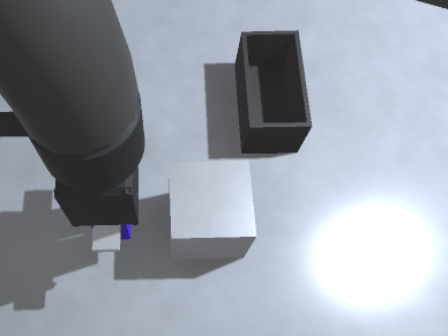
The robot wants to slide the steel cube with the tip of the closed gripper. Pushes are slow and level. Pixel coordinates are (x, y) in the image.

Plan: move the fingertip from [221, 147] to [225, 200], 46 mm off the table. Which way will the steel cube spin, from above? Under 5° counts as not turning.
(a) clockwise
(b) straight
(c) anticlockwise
a
